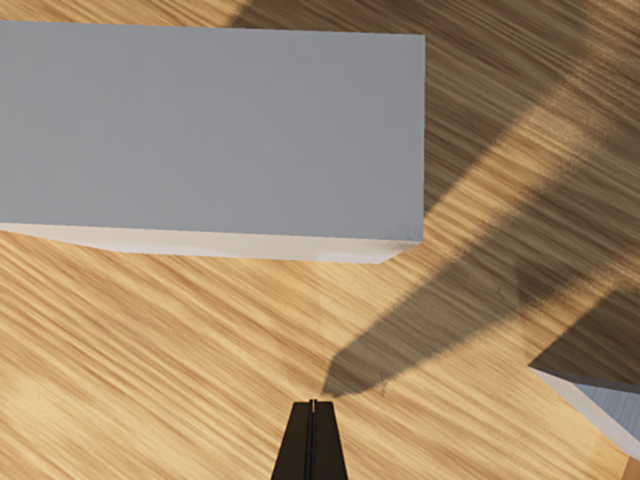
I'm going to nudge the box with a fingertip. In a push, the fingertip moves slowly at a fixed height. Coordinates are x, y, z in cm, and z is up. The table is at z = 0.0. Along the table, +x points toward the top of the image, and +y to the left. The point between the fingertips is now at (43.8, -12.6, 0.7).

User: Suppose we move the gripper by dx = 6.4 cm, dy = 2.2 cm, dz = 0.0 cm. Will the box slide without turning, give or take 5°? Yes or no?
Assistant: Yes

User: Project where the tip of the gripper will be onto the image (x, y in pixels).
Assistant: (242, 190)

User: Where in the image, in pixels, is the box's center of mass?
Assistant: (231, 171)
